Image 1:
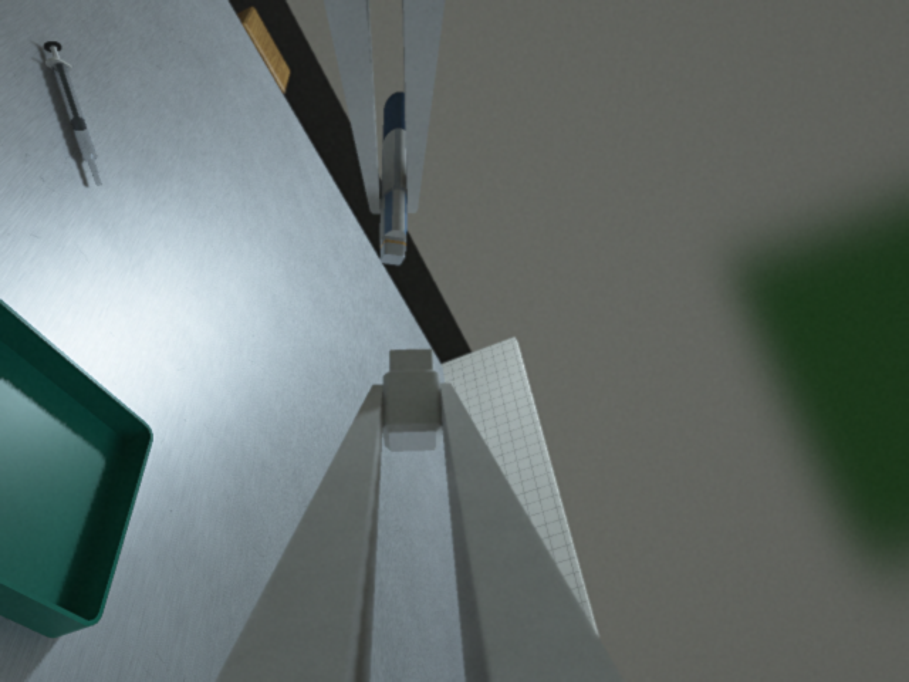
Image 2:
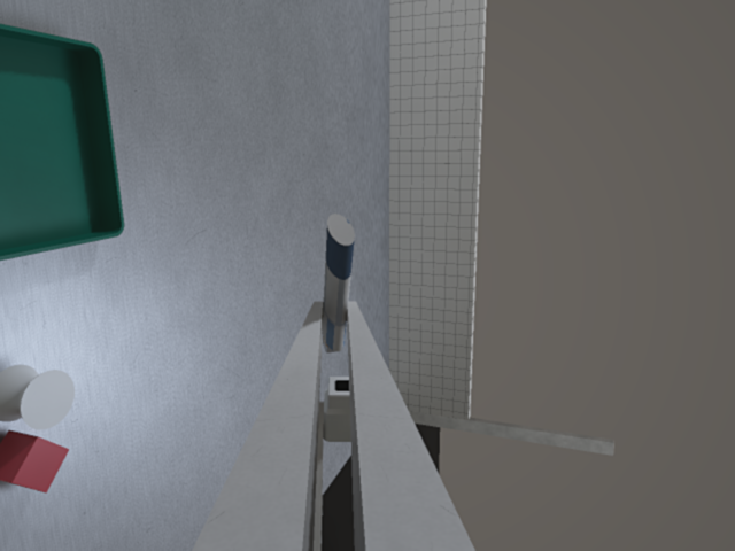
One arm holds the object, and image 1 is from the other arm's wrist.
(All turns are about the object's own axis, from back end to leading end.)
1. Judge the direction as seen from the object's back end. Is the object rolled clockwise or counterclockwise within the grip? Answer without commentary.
counterclockwise
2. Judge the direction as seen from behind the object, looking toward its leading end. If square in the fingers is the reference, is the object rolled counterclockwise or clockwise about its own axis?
counterclockwise
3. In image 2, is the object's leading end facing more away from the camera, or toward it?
away
